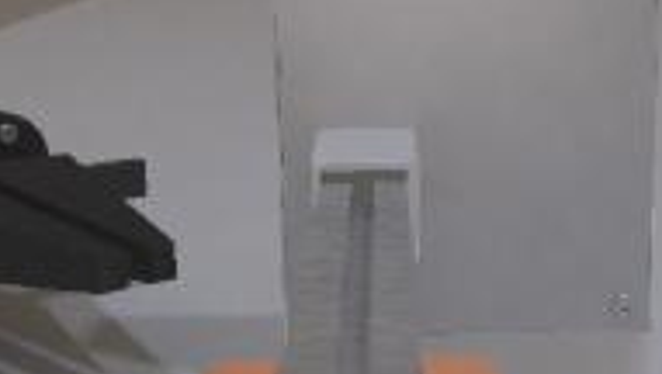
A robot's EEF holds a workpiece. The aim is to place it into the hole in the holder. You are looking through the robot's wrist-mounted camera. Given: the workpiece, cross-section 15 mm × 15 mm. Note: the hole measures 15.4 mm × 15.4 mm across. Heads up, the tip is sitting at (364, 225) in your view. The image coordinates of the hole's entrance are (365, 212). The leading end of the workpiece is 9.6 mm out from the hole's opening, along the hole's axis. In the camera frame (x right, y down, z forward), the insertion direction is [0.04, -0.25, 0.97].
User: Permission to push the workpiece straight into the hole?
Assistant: Yes. It's lined up and straight, so guide it straight in.
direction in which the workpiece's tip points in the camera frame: [0.04, -0.25, 0.97]
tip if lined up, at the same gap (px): (364, 224)
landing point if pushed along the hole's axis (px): (365, 212)
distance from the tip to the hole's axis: 0.0 mm
